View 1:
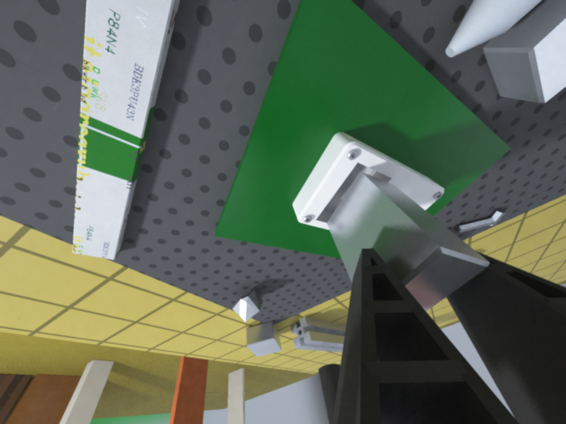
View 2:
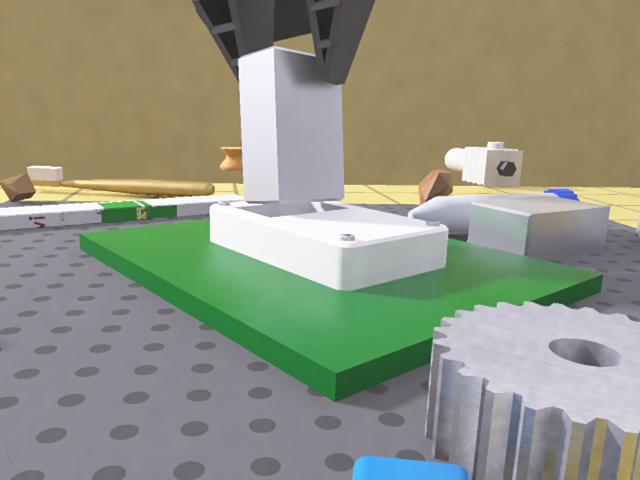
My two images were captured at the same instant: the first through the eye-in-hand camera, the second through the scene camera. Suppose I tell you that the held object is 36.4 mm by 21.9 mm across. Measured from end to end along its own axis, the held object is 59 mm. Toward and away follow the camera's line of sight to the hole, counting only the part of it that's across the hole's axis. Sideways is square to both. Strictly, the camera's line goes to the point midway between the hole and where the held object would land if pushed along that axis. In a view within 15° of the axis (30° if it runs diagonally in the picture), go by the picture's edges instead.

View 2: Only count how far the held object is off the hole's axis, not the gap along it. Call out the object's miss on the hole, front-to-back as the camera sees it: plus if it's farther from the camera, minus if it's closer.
-1.9 mm
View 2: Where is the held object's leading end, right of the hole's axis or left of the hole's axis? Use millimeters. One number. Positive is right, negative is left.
1.5
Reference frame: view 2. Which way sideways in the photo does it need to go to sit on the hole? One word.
left
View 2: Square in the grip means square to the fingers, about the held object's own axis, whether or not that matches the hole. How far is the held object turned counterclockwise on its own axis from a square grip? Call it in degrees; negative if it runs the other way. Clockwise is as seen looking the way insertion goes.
-22
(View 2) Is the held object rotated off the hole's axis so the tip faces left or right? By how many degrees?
right, 3 degrees
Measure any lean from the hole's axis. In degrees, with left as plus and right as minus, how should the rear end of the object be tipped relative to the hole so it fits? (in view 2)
-3°
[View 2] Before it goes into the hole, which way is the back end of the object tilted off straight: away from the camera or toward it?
The back end is tilted 9° away from the camera.
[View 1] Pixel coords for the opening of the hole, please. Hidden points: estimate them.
(352, 200)
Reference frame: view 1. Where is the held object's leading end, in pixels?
(357, 203)
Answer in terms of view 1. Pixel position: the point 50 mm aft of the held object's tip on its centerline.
(407, 271)
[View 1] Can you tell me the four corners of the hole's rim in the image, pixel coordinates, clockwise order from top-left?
(357, 162), (391, 178), (347, 228), (315, 220)
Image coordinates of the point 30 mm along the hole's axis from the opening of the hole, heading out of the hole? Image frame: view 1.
(380, 236)
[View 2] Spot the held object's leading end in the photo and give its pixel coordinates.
(295, 202)
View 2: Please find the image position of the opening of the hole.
(291, 207)
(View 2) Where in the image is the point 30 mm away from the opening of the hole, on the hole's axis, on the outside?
(293, 135)
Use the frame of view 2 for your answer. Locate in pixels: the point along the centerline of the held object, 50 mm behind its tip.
(291, 80)
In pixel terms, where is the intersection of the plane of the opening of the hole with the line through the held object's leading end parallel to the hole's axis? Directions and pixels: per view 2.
(295, 208)
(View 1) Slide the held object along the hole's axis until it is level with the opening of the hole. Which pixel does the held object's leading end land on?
(355, 201)
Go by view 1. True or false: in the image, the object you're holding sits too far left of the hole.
False
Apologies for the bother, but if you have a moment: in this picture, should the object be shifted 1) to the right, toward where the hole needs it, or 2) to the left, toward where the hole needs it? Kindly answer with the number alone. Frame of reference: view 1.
2
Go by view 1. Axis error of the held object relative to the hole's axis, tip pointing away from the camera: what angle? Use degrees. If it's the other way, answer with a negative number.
9
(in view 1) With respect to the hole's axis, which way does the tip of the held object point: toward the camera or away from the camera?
away
